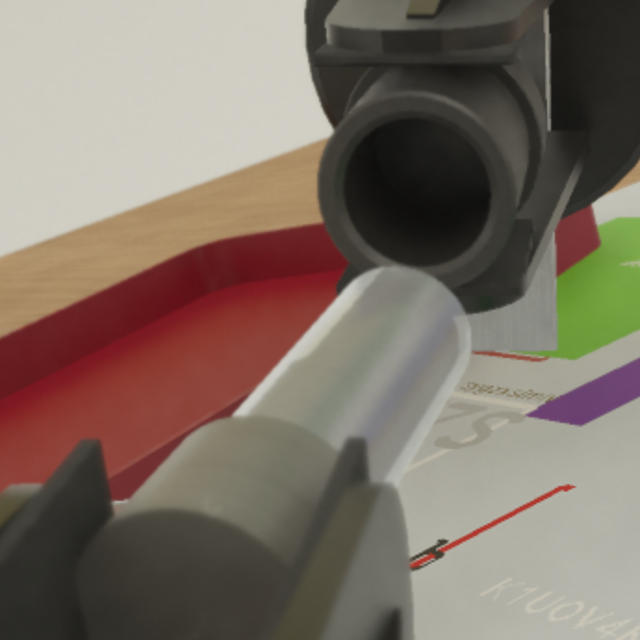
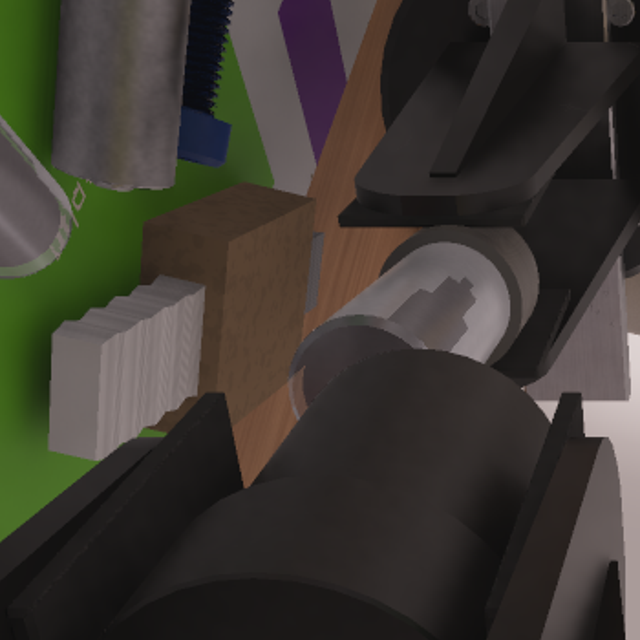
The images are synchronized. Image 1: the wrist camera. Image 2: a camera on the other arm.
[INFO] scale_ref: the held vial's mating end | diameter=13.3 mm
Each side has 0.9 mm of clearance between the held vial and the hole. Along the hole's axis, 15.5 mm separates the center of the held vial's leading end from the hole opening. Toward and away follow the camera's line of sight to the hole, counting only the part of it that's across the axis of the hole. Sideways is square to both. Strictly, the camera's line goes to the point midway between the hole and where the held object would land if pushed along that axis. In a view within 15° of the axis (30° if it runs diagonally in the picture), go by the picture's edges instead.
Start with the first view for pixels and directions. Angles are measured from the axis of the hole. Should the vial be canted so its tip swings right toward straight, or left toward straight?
Left
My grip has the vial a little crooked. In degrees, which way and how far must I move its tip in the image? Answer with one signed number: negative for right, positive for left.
6°
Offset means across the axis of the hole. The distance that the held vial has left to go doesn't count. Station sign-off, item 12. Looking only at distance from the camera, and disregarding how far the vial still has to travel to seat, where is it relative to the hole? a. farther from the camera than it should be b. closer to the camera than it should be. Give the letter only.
a
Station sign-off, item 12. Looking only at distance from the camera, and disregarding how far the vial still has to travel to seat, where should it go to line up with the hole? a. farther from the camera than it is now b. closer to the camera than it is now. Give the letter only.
b
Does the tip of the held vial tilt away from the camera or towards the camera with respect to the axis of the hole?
towards
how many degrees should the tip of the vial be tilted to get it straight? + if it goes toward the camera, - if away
-5°
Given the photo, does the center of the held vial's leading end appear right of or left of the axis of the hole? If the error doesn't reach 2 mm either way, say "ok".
right
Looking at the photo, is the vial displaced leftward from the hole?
No
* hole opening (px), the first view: (416, 196)
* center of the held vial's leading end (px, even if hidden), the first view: (405, 331)
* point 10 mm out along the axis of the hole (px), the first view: (403, 220)
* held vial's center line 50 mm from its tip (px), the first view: (215, 591)
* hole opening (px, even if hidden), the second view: (435, 474)
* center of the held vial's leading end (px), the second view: (364, 395)
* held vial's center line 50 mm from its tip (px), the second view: (466, 285)
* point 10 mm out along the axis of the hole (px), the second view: (460, 422)
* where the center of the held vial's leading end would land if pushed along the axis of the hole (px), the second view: (313, 472)
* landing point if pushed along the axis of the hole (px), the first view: (423, 285)
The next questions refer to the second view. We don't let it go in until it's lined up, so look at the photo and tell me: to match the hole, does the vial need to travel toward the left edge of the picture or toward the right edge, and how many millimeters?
Toward the right edge, 7.7 mm
